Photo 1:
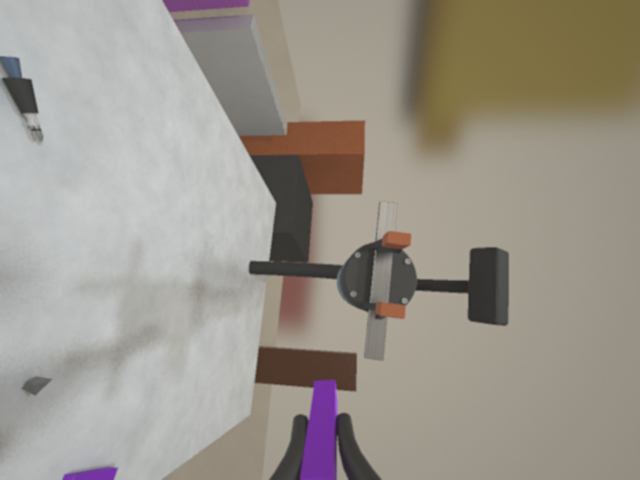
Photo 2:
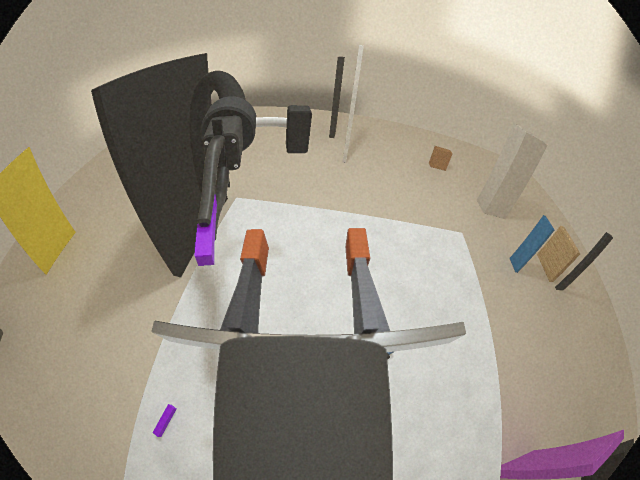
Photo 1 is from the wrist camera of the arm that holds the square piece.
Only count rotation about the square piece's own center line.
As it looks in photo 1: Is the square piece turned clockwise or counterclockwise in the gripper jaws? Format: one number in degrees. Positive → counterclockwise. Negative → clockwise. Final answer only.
3.9

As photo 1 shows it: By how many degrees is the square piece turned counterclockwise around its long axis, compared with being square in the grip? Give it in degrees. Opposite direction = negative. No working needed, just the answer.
3.9
